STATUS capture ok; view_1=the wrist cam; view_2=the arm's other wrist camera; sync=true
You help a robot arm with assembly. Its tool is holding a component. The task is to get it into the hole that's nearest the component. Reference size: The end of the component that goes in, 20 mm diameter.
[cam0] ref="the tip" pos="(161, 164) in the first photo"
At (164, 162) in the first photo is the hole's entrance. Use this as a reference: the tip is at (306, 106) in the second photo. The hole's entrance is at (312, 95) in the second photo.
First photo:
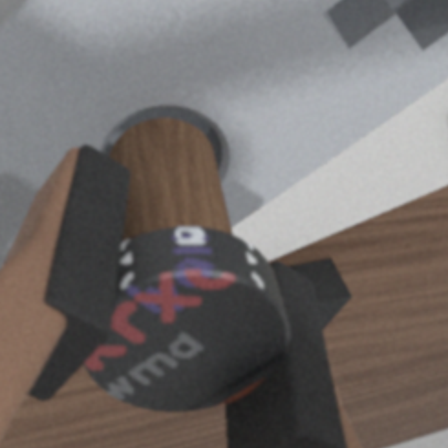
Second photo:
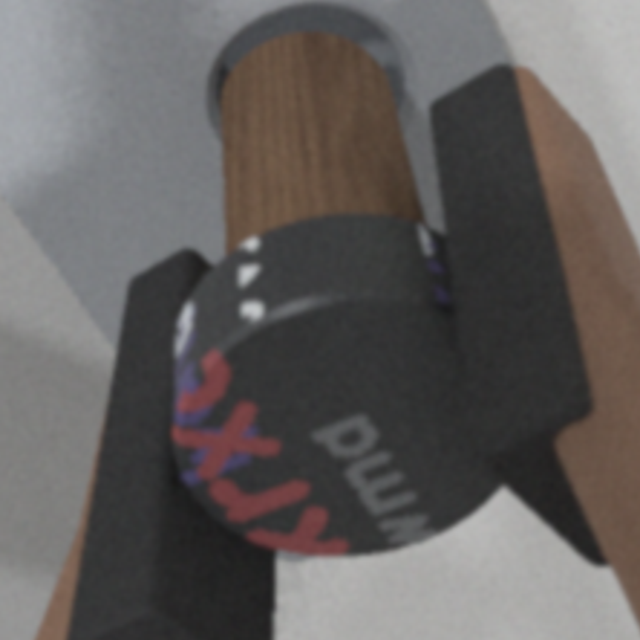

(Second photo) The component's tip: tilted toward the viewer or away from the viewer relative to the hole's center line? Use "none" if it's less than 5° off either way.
none
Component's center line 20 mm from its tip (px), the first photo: (170, 232)
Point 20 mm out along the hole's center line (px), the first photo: (174, 230)
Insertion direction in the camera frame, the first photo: [-0.08, -0.63, 0.78]
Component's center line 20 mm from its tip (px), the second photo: (323, 222)
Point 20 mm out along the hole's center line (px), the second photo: (332, 208)
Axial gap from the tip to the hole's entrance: 1 mm
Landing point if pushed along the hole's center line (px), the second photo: (305, 98)
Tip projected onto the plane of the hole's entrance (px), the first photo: (160, 159)
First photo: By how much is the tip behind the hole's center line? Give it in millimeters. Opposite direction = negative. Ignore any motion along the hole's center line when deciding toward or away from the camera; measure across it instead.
-1
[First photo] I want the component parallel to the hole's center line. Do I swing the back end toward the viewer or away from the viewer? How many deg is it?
1° away
